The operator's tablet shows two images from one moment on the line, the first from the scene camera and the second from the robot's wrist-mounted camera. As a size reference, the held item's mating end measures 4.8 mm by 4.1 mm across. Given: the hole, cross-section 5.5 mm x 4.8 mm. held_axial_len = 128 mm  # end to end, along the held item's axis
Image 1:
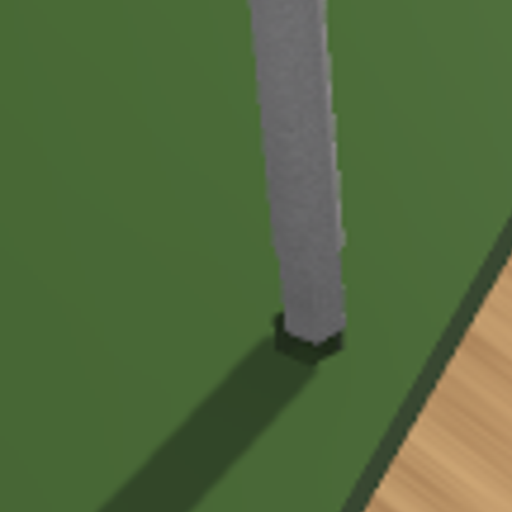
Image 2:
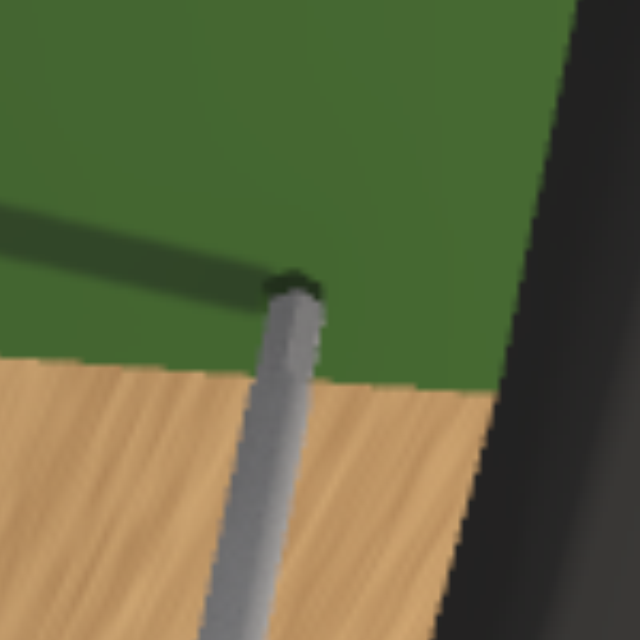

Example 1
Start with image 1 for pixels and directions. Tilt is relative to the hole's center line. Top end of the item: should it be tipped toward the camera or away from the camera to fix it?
away
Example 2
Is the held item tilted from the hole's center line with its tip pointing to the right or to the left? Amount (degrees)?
6° right
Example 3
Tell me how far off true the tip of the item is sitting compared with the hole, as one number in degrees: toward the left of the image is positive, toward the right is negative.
-6°
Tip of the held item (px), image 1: (314,316)
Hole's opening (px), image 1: (308,332)
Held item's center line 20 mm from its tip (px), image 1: (301,162)
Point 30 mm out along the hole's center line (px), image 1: (334,79)
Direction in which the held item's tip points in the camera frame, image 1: [0.04, 0.63, 0.77]
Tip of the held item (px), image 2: (296,312)
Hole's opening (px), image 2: (291,297)
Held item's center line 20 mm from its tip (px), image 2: (261,487)
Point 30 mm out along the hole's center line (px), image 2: (272,588)
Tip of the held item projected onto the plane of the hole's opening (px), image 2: (297,299)
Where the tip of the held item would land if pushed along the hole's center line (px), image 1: (313,328)
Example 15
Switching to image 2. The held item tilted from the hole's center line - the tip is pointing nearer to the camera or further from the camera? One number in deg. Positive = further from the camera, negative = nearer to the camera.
4
